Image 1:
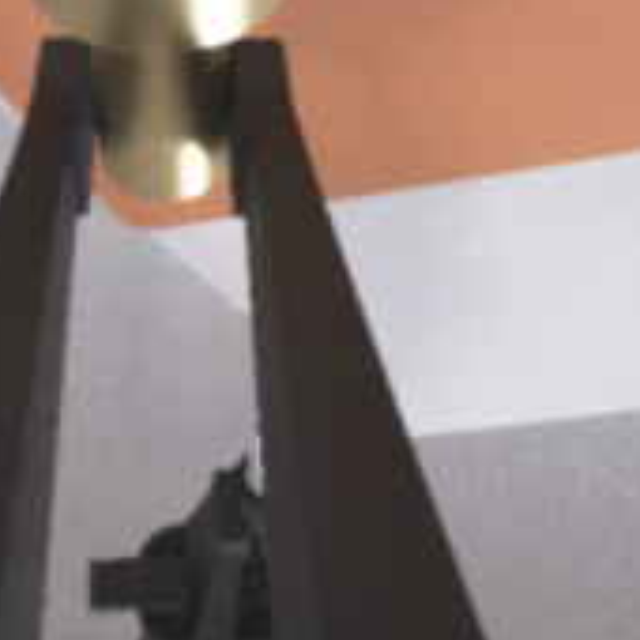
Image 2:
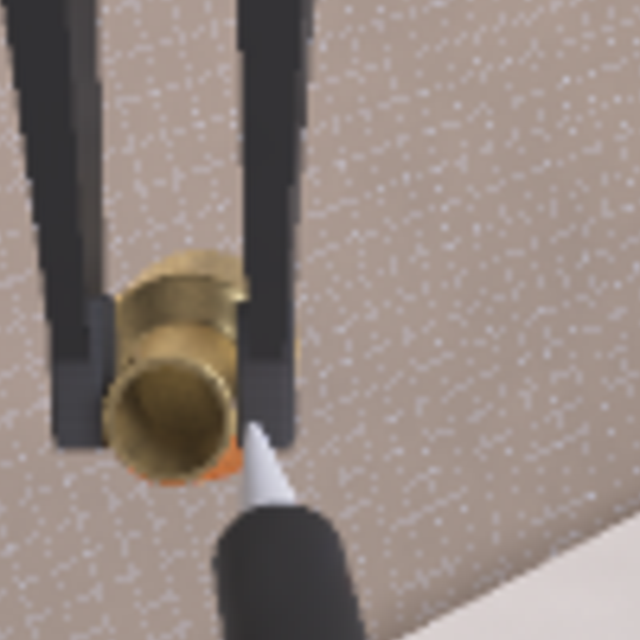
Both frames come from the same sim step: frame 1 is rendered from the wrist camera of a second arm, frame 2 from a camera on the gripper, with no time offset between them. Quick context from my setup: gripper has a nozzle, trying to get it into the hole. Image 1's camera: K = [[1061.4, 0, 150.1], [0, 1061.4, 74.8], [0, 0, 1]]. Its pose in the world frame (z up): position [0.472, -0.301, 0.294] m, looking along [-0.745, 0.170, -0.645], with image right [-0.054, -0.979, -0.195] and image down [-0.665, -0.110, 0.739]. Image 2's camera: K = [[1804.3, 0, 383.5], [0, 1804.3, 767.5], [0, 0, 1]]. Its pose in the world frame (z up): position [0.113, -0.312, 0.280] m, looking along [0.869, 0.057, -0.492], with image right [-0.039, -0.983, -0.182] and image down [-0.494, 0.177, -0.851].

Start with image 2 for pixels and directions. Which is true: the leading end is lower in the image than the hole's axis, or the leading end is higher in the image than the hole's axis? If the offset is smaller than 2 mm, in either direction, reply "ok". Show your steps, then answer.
Leading end at (252, 430), hole at (169, 421)
Gap along the axis ≈ 55.7 mm
Pushed straight in, it lands at (274, 345)
Its miss has a component of 75.4 px toward the top of the picture
Scale that way ≈ 7.41 px/mm
Offset = 75.4 / 7.41 = 10.2 mm
So: higher
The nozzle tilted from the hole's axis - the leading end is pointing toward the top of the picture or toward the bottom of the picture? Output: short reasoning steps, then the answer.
Leading end at (252, 430)
30 mm back along its center line: (280, 569)
If it were straight, that would be at (235, 497)
The difference has a component of 74.9 px toward the bottom of the picture
At about 10.62 px/mm, that's 74.9 / 10.62 = 7.1 mm
Its rear end leans asin(7.1 / 30) = 14° that way, so its leading end points toward the top of the picture
So: up
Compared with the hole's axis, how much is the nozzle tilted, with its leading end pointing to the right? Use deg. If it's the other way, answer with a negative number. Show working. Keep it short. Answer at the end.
Leading end at (252, 430)
30 mm back along its center line: (280, 569)
If it were straight, that would be at (235, 497)
The difference has a component of 42.4 px to the right
At about 10.9 px/mm, that's 42.4 / 10.9 = 3.9 mm
Its rear end leans asin(3.9 / 30) = 7° that way, so its leading end points to the left
So: -7
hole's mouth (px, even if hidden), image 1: (163, 155)
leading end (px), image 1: (255, 430)
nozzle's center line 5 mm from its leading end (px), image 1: (258, 439)
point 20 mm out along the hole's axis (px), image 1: (165, 246)
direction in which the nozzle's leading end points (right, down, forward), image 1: [-0.16, -0.57, -0.80]
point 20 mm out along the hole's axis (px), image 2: (154, 453)
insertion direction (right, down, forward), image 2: [-0.01, -0.38, 0.93]
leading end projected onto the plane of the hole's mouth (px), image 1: (271, 208)
